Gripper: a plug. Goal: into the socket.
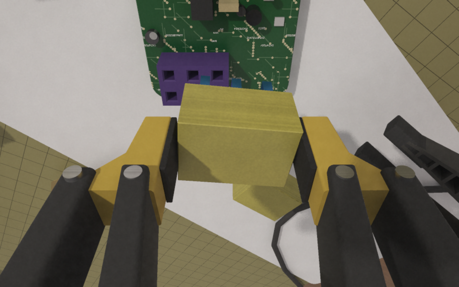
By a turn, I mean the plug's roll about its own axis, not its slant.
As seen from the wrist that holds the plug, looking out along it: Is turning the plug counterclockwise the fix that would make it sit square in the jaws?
yes

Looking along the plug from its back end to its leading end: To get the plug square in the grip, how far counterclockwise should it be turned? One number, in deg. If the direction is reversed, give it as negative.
6

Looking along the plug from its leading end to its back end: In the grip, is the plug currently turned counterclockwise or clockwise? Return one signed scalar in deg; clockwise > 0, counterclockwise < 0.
-6

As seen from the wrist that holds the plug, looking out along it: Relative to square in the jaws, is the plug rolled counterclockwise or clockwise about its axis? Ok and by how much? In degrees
6 degrees clockwise
